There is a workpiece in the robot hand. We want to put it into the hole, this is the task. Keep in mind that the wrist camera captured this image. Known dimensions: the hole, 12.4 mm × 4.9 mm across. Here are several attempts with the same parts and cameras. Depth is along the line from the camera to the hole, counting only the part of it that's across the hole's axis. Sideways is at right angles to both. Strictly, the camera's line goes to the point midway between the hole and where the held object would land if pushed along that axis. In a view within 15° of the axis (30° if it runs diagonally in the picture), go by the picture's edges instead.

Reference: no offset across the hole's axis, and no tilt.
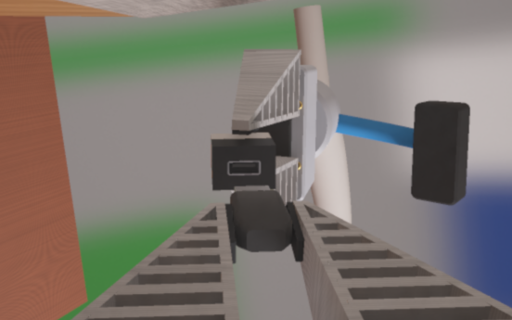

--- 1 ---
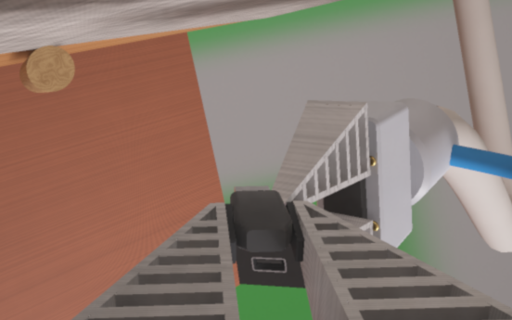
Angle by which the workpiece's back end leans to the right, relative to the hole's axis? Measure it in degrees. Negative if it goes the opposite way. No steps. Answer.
+16
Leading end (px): [251, 192]
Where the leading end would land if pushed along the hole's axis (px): [258, 180]
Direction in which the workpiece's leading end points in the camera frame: [-0.03, -0.15, 0.99]

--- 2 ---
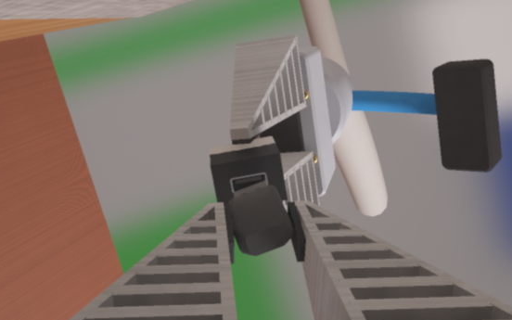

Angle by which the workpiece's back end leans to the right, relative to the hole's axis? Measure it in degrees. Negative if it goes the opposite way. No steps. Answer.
+1
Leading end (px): [251, 192]
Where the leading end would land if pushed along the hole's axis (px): [249, 182]
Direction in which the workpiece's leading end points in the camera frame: [-0.03, -0.15, 0.99]

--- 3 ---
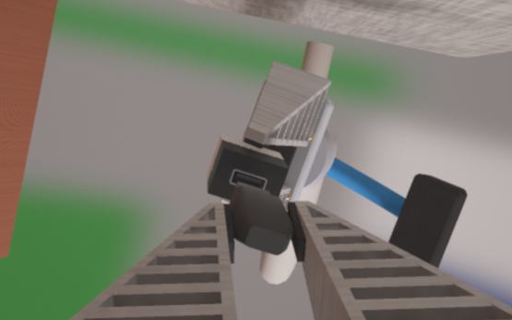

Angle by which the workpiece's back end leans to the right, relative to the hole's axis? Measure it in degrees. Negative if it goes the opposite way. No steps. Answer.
0
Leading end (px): [251, 192]
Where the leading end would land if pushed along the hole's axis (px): [248, 181]
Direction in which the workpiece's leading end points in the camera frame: [-0.03, -0.15, 0.99]

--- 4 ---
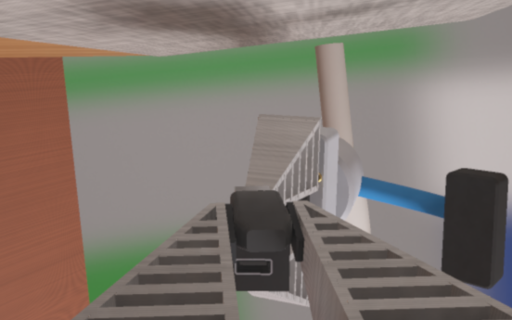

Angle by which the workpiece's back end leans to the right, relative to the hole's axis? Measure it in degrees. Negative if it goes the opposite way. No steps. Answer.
+2
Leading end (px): [251, 192]
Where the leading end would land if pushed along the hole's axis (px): [251, 191]
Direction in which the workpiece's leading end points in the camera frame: [-0.03, -0.15, 0.99]

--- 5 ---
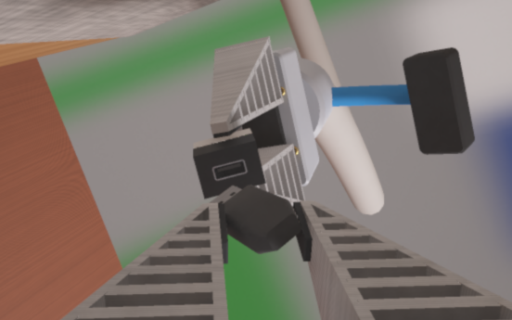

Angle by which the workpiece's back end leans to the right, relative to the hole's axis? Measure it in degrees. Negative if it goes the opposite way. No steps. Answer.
+24
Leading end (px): [222, 200]
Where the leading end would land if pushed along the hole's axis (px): [219, 174]
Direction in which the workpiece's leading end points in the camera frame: [-0.42, -0.04, 0.91]

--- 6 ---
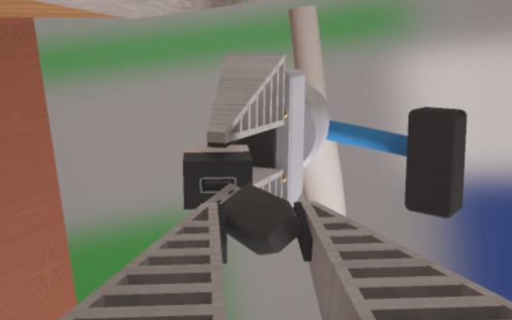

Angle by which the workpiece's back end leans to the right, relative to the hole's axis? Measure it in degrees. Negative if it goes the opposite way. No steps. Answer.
+25
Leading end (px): [219, 197]
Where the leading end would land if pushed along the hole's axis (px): [218, 185]
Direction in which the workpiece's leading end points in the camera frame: [-0.45, -0.08, 0.89]

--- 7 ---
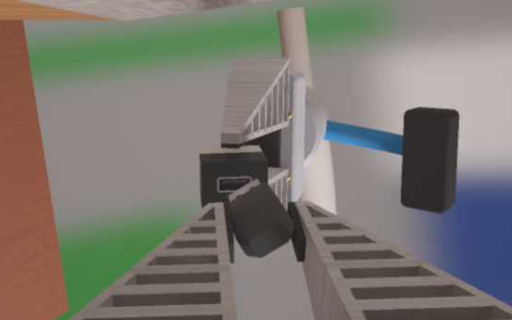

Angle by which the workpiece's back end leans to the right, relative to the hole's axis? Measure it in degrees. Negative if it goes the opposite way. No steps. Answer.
+2
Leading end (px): [245, 192]
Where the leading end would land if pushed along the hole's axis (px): [239, 175]
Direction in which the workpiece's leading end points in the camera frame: [-0.11, -0.15, 0.98]
